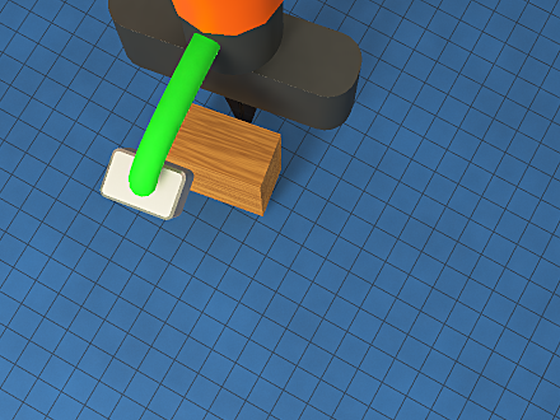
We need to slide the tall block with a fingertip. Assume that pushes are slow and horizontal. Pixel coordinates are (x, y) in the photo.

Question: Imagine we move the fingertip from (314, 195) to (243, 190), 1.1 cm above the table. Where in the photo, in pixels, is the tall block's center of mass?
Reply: (221, 159)

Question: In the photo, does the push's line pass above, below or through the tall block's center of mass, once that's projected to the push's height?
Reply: Below it

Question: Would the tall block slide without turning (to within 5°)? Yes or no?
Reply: No
